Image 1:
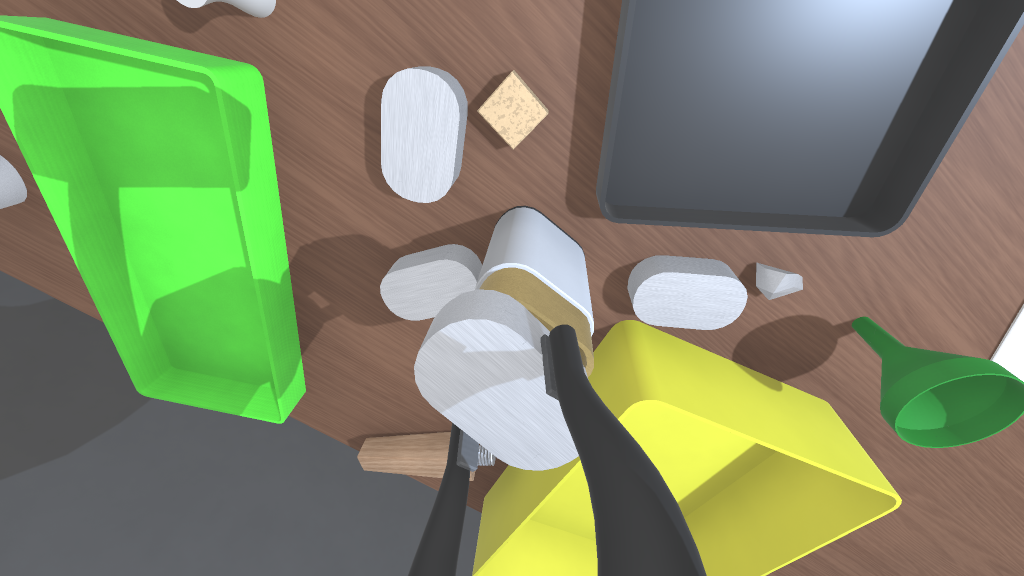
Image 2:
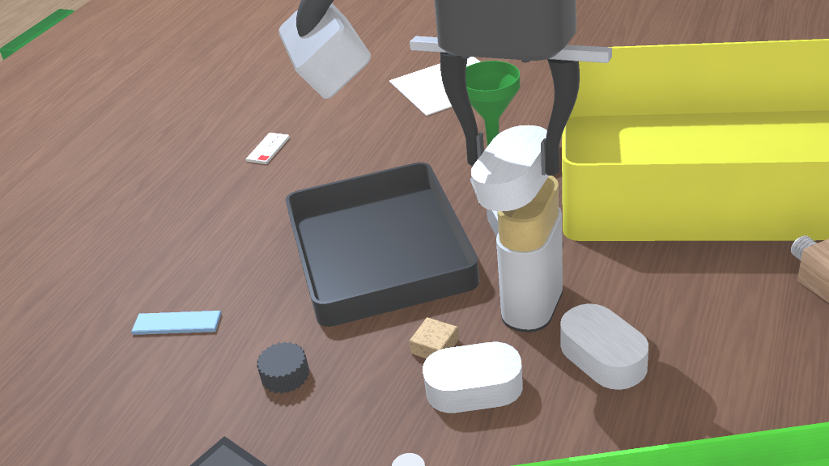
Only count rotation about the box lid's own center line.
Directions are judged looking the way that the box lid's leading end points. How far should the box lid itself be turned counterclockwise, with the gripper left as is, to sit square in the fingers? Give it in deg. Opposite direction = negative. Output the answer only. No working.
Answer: 7
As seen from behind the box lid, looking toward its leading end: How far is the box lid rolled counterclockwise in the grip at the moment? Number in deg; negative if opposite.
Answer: -7
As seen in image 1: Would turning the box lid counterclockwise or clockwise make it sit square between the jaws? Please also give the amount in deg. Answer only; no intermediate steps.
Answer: 7° counterclockwise
